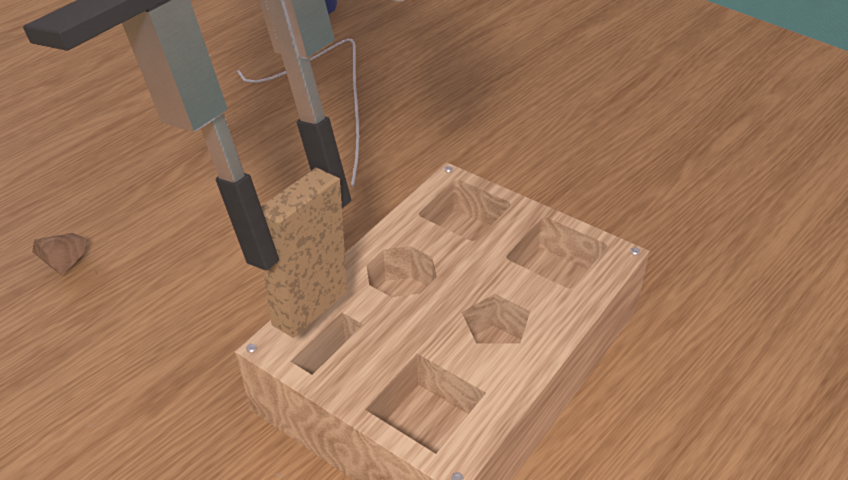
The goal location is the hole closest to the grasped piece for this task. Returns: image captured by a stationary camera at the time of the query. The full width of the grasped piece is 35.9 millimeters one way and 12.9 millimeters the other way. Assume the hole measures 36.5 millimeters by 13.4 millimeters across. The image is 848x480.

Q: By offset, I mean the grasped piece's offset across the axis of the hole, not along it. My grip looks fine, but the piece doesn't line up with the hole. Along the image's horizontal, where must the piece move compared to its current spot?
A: To the right of it.

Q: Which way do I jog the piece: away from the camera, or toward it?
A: toward

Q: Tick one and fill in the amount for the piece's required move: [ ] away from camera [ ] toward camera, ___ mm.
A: Toward camera, 1.6 mm

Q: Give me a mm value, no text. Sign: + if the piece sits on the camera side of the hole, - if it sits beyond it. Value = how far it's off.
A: -1.6

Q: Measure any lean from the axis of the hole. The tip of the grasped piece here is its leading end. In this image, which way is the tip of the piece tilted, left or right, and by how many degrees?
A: Left, 2.4 degrees

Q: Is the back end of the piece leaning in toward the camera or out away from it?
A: away

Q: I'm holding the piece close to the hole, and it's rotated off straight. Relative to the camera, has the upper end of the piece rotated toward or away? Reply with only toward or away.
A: away
